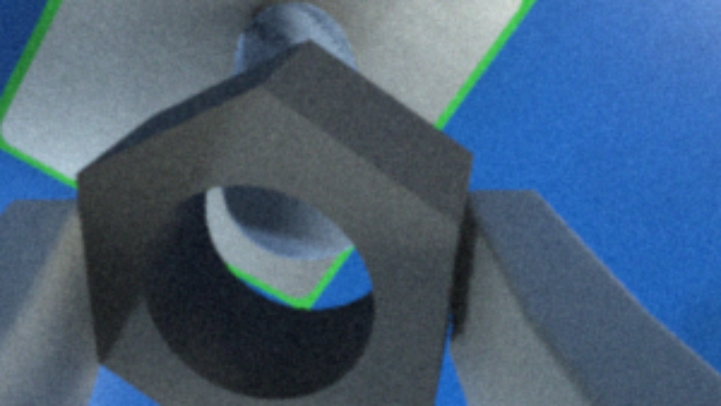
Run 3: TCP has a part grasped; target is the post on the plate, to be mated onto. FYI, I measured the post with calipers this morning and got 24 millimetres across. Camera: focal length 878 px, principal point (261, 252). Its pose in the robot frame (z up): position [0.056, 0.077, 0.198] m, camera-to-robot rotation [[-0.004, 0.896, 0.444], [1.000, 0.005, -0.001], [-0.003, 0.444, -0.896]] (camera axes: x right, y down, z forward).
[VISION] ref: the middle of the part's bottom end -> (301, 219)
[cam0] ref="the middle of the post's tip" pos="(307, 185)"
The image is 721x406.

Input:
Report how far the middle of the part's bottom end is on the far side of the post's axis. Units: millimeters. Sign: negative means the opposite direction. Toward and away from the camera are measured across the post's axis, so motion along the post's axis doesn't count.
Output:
-0.5

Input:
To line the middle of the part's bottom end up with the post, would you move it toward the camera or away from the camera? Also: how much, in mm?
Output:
away, 0.5 mm

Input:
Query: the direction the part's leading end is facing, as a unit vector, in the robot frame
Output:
[0.00, 0.27, -0.96]

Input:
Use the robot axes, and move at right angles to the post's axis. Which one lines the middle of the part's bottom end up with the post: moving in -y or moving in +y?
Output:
+y

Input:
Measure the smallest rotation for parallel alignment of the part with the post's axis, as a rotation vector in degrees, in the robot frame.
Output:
[-16, 0, 0]

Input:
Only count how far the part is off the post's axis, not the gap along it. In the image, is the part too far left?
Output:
Yes

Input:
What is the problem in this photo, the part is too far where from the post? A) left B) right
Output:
A

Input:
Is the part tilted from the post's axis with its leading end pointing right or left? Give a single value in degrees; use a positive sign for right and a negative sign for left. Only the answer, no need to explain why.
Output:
15.8

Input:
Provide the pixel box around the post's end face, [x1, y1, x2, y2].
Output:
[227, 108, 387, 257]

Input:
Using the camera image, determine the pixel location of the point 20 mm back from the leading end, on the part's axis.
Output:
(255, 296)

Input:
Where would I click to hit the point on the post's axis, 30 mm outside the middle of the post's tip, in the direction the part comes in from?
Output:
(319, 294)

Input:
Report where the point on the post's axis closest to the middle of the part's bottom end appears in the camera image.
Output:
(311, 222)

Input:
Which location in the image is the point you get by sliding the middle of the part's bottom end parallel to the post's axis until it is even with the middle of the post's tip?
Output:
(298, 183)
